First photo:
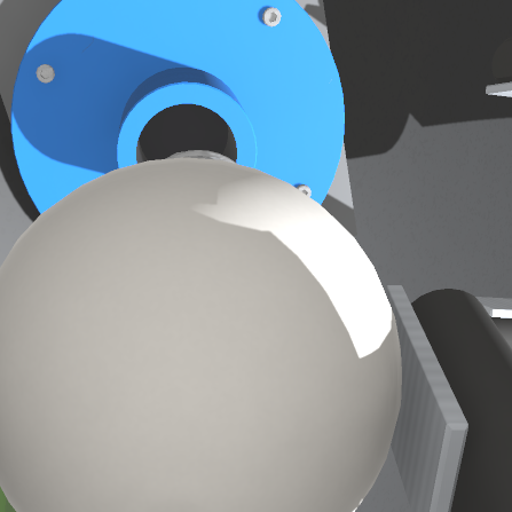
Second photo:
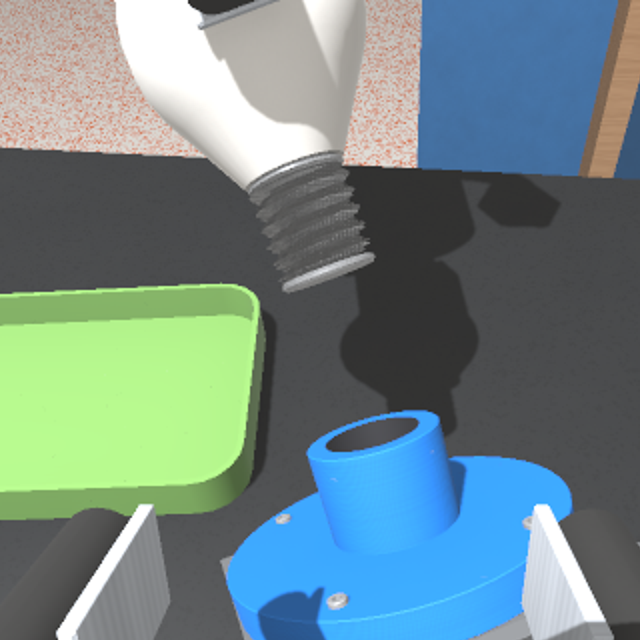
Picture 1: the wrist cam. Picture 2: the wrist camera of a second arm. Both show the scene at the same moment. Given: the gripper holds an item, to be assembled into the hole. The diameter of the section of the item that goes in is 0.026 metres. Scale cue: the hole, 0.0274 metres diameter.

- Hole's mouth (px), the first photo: (186, 154)
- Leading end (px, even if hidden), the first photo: (198, 205)
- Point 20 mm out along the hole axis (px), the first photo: (190, 175)
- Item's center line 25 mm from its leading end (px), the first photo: (195, 257)
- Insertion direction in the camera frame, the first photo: [-0.05, -0.41, 0.91]
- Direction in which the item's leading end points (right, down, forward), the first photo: [0.03, -0.47, 0.88]
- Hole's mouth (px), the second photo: (371, 433)
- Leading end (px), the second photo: (330, 276)
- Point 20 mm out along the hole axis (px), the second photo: (353, 364)
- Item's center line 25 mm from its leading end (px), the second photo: (295, 176)
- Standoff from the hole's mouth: 4.34 cm
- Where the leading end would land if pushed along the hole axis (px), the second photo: (372, 434)
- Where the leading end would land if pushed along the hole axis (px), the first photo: (190, 154)
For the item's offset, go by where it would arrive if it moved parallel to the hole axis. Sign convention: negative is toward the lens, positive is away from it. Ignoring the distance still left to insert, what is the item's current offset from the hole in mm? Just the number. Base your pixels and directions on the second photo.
-0.9
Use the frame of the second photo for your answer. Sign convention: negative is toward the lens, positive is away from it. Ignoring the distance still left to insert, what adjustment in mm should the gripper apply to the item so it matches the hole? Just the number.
0.9
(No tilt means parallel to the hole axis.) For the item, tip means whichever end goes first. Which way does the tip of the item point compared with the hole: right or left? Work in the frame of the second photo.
Right
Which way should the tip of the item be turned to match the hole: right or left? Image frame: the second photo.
Left
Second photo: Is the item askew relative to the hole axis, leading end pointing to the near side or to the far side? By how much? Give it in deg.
5 degrees to the near side
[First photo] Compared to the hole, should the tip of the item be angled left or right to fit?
Left.
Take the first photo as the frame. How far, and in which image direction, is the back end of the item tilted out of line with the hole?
5° to the left
